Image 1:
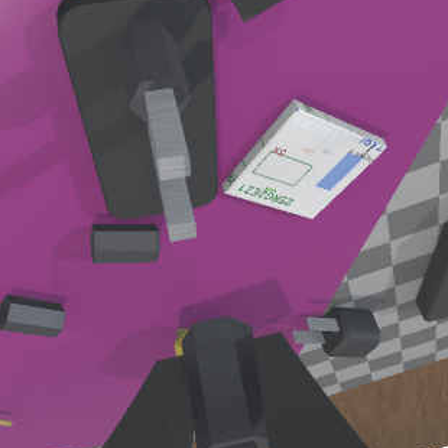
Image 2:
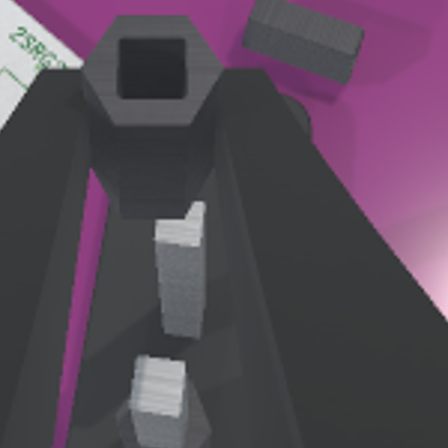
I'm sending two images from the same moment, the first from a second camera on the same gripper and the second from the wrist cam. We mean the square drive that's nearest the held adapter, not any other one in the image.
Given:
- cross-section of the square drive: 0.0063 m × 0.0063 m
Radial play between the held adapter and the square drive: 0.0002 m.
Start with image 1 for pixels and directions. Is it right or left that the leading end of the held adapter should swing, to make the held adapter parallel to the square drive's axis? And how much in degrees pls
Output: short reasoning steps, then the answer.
Leading end at (215, 332)
20 mm back along its center line: (234, 435)
If it were straight, that would be at (239, 434)
The difference has a component of 4.5 px left
At about 5.79 px/mm, that's 4.5 / 5.79 = 0.8 mm
Its rear end leans asin(0.8 / 20) = 2° that way, so its leading end points right
Answer: Left, 2°
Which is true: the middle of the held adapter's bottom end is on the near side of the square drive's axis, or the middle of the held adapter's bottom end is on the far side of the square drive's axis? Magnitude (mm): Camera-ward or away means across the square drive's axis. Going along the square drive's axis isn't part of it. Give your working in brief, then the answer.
Image 1: leading end at (215, 332), square drive at (182, 231)
Image 2: leading end at (152, 168), square drive at (179, 221)
Let g be the gap along the axis, d the offset away from image 1's camera, and s the offset to the right in image 1
s ≈ 2.2 mm
In image 1 it looks 20.3 mm out along the axis: 0.79 g + 0.61 d - 0.01 s = 20.3
In image 2 it looks 5.7 mm out along the axis: 0.36 g + 0.93 d + 0.1 s = 5.7
Solving: g = 30.2 mm, d = -5.8 mm
Answer: Near side, 5.8 mm
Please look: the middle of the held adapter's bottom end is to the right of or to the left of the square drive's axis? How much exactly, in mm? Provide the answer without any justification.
Right, 2.2 mm
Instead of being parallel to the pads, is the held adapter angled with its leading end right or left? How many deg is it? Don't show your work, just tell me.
0°
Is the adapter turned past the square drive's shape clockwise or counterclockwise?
counterclockwise
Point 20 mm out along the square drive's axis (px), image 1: (198, 305)
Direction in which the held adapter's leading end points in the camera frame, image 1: [-0.17, -0.80, 0.57]
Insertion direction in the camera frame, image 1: [-0.21, -0.79, 0.58]
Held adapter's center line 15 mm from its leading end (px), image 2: (152, 104)
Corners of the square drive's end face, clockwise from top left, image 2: (160, 196), (204, 202), (199, 246), (154, 240)
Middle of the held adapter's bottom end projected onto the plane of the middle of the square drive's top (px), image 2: (160, 262)
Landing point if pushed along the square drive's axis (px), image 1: (188, 214)
